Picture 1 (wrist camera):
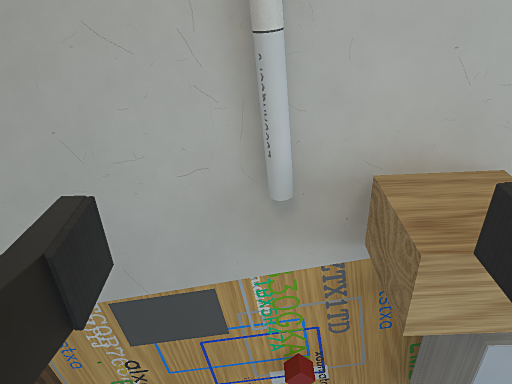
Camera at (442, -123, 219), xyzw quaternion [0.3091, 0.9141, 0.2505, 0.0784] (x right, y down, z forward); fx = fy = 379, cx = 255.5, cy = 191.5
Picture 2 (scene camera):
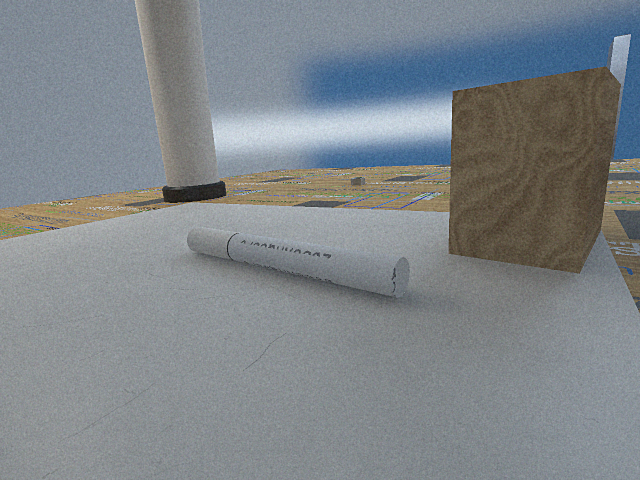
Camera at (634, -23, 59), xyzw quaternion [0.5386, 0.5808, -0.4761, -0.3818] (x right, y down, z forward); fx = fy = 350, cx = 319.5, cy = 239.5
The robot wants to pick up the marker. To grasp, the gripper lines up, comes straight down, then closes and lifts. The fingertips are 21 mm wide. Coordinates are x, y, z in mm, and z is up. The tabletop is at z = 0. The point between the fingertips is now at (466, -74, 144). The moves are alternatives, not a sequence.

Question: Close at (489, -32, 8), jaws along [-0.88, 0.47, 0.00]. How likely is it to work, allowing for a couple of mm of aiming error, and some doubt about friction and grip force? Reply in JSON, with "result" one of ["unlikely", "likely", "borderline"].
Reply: {"result": "likely"}

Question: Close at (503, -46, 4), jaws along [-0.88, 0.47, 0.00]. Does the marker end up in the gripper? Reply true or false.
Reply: true

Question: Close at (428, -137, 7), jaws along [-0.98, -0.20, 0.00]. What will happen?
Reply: A finger catches its edge, and pushes it aside.

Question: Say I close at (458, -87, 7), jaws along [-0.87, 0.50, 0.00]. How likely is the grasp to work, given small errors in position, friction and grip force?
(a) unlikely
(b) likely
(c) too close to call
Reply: b

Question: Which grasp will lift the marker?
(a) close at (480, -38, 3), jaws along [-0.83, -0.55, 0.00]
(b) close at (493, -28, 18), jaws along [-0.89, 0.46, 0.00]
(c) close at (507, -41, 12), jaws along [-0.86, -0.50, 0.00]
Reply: (a)

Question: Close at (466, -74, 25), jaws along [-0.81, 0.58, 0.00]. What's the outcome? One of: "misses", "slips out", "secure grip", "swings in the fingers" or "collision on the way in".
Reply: misses

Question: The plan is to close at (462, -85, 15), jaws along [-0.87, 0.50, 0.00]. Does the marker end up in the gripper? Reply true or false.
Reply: false

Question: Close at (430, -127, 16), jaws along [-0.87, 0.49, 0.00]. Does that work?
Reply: No.

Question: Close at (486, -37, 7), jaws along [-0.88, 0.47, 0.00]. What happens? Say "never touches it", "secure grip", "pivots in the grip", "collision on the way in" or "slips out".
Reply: secure grip

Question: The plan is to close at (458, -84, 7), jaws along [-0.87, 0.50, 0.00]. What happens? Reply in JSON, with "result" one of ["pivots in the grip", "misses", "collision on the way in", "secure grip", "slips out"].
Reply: {"result": "secure grip"}
